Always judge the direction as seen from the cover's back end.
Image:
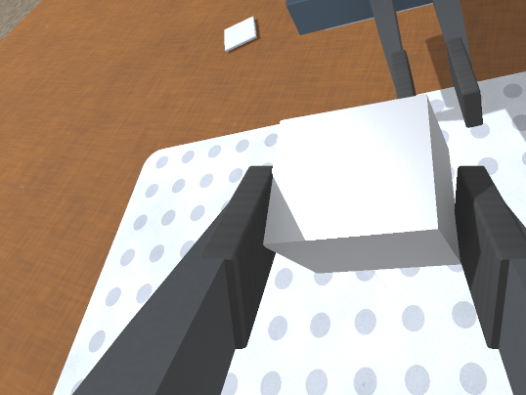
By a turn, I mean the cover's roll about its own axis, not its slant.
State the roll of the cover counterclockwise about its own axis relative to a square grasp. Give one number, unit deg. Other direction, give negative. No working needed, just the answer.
19
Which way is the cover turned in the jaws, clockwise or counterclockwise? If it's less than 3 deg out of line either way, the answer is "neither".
Counterclockwise
